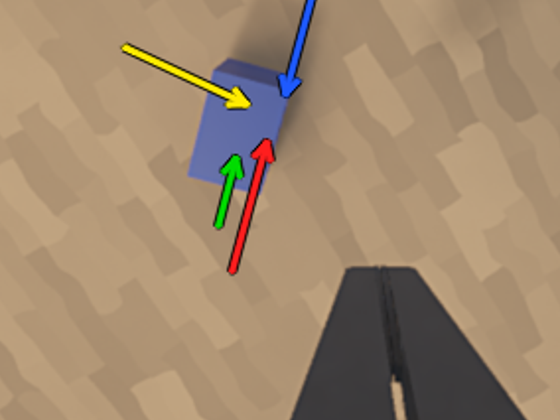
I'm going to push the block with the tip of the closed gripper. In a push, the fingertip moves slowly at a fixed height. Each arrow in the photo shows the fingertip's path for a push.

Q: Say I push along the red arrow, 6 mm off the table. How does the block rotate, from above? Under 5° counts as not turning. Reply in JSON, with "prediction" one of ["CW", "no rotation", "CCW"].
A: {"prediction": "CCW"}
